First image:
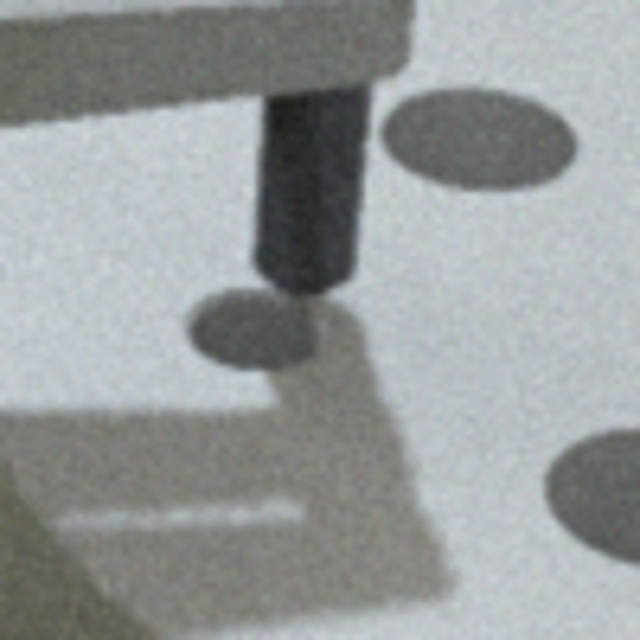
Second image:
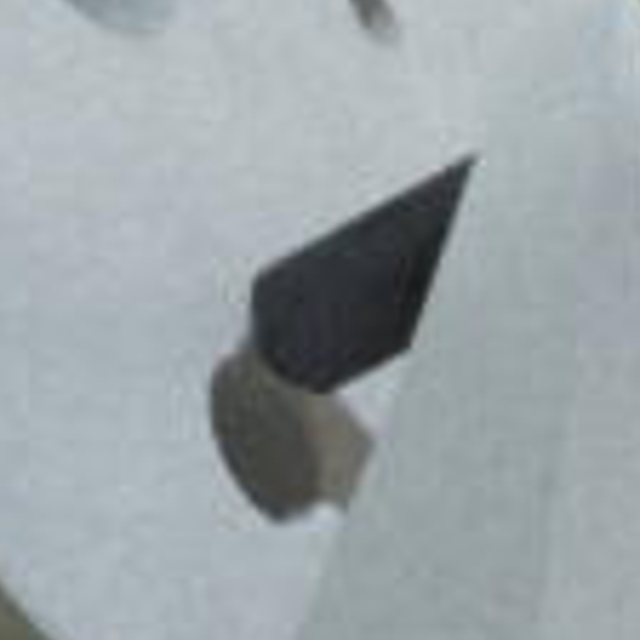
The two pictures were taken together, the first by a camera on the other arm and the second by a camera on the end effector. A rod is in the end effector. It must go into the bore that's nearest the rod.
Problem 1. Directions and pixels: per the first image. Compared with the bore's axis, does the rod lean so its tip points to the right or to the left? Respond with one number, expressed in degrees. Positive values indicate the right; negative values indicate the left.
0

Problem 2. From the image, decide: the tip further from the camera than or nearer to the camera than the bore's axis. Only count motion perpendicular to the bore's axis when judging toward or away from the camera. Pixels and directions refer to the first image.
Further

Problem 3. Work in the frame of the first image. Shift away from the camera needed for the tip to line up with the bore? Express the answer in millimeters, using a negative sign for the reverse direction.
-5.6
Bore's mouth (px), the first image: (254, 329)
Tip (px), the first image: (302, 279)
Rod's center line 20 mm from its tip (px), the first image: (316, 104)
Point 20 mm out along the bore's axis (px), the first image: (265, 155)
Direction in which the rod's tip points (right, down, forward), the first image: [-0.04, 0.77, 0.64]
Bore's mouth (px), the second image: (274, 442)
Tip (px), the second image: (277, 340)
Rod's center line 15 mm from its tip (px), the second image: (442, 252)
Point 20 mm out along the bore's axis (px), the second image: (498, 325)
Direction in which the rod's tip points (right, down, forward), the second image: [-0.86, 0.44, 0.26]
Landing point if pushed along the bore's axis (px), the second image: (251, 354)
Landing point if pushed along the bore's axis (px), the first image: (301, 300)

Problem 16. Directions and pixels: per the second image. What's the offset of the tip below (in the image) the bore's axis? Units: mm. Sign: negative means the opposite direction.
-6.5

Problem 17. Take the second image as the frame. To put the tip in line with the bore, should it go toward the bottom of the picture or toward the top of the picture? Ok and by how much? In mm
Down, 6.5 mm
